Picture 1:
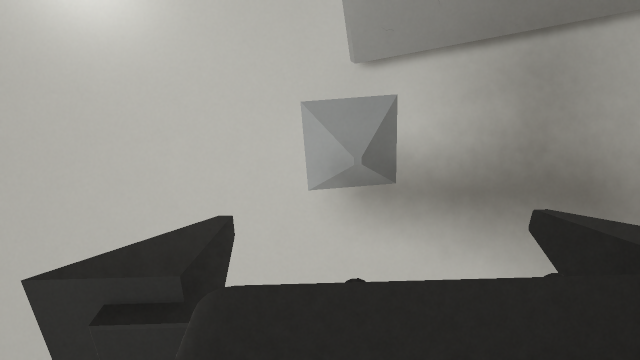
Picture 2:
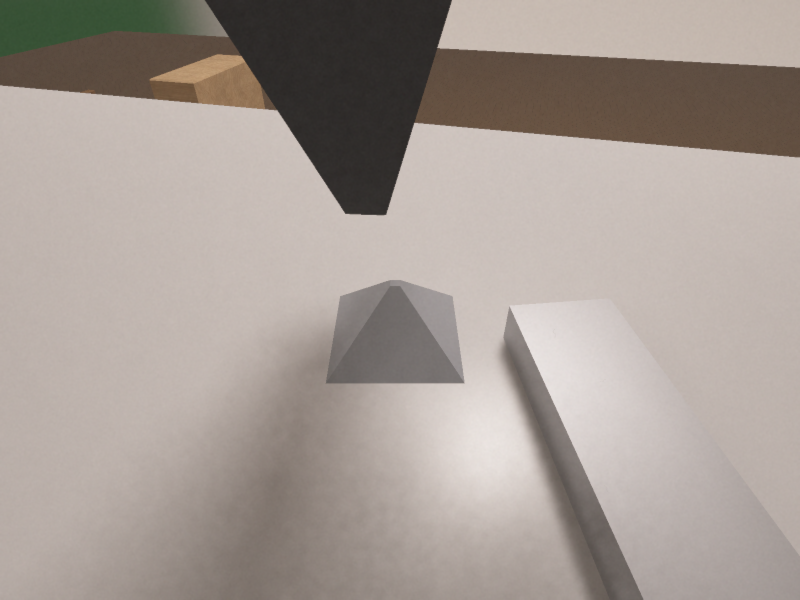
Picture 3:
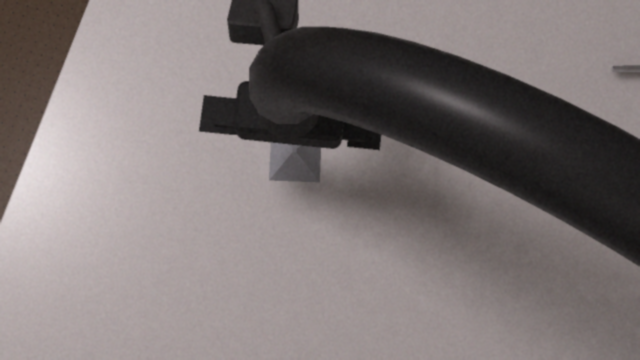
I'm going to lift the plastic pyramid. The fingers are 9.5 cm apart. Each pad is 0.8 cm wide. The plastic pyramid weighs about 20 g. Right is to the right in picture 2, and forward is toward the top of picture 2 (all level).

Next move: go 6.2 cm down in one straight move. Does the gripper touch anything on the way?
No.
